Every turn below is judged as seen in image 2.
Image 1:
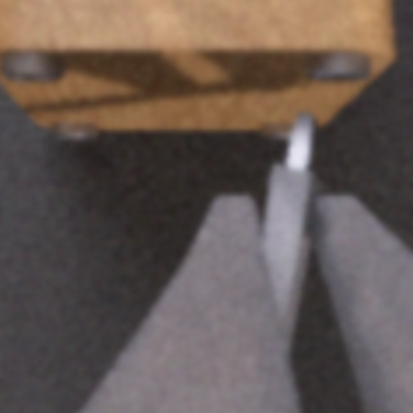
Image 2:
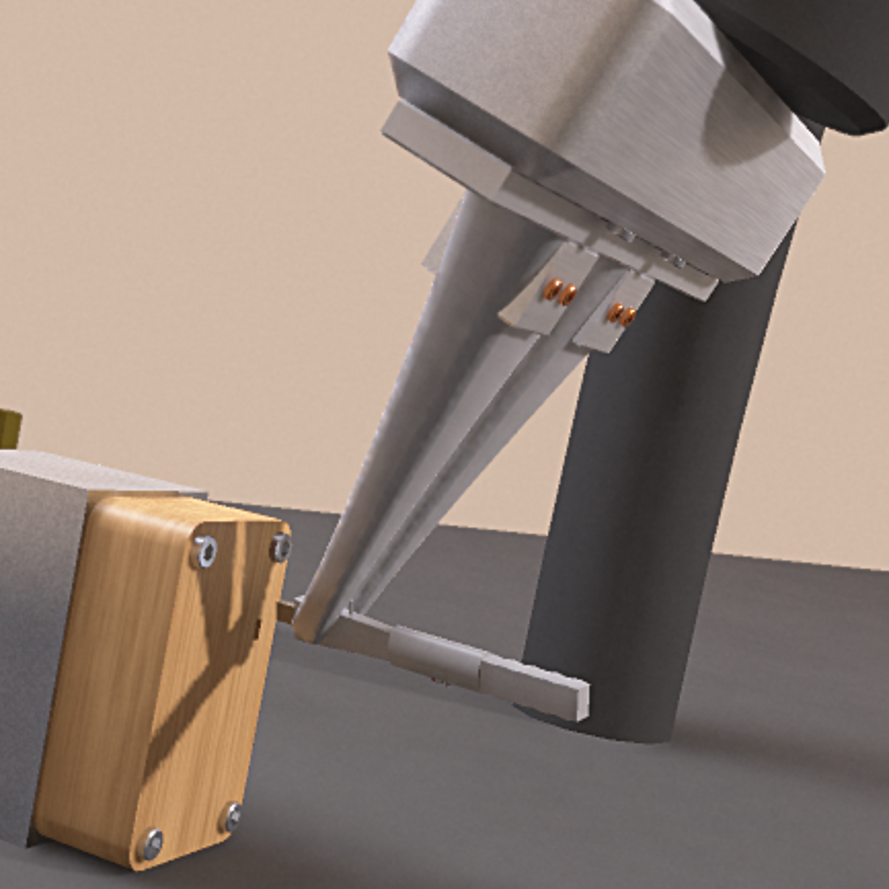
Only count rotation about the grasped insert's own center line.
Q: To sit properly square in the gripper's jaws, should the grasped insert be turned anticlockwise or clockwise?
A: Clockwise
